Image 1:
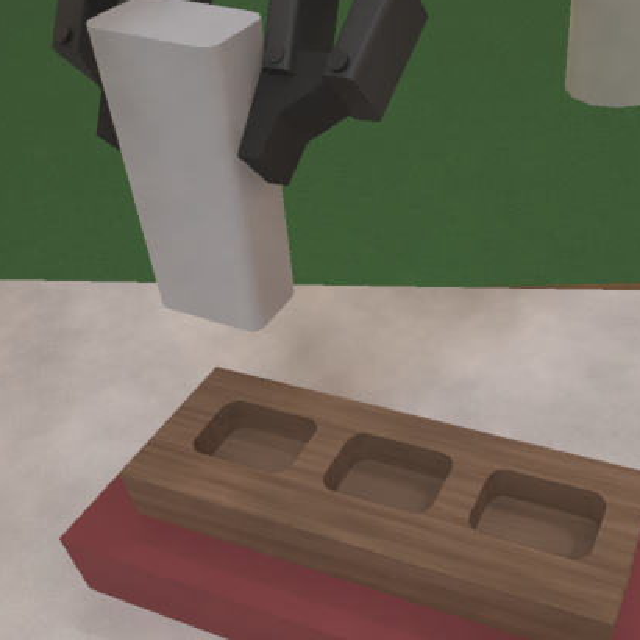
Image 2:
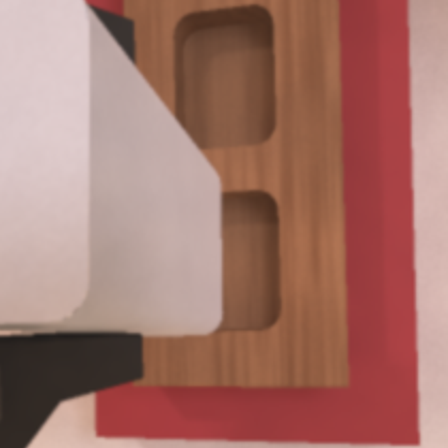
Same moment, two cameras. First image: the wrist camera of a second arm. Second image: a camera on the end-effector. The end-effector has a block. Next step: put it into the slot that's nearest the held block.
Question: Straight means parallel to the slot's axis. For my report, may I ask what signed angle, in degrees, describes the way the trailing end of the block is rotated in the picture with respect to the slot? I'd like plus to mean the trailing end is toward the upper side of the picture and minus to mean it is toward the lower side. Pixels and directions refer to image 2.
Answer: +4°
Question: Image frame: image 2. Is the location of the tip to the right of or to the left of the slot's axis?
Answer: left
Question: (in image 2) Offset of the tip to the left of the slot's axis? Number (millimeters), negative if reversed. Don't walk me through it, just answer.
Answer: +4.9
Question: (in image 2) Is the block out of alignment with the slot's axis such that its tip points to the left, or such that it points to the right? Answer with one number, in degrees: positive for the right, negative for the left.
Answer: 0
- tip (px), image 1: (228, 297)
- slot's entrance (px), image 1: (255, 435)
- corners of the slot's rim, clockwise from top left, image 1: (230, 397), (322, 421), (283, 476), (186, 449)
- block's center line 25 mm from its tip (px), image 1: (212, 215)
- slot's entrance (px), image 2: (228, 261)
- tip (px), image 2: (163, 251)
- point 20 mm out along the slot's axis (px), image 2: (215, 257)
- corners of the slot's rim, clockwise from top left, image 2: (177, 194), (278, 188), (281, 330), (181, 331)
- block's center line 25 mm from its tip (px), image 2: (123, 230)
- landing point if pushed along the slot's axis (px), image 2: (209, 261)
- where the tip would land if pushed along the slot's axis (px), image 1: (263, 425)
